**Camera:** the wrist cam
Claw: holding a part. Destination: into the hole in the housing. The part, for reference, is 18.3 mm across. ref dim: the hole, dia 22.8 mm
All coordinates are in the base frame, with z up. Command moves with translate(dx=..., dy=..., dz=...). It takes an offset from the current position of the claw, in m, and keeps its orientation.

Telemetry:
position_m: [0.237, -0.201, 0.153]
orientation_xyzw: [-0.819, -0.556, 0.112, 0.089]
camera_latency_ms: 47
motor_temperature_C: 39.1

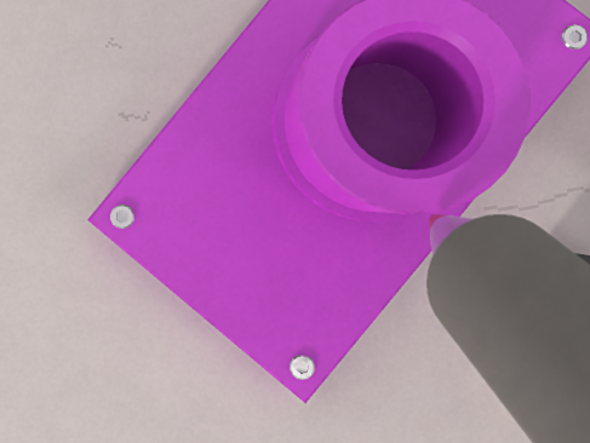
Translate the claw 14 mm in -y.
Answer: translate(dx=0.000, dy=-0.014, dz=0.000)
